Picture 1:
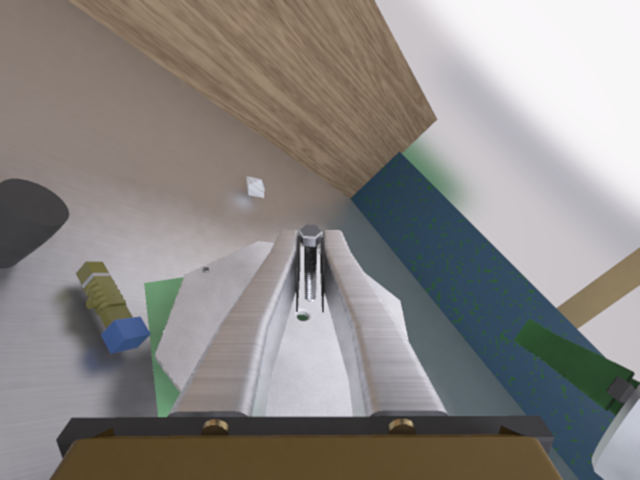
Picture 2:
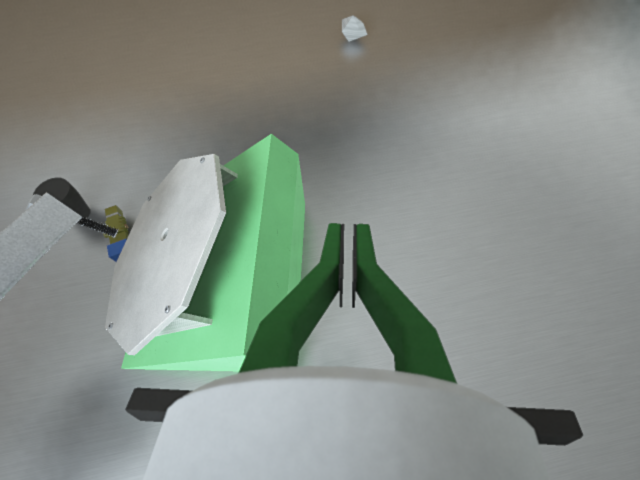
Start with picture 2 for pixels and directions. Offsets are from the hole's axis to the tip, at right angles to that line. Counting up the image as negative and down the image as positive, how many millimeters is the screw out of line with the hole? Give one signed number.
+9.5 mm

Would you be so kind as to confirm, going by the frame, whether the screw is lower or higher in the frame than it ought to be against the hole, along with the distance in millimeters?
Lower, 9.5 mm

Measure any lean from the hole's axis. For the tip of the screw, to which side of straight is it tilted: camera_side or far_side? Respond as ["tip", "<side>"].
["tip", "camera_side"]

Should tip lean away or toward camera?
away

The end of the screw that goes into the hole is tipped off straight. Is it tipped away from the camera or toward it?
toward
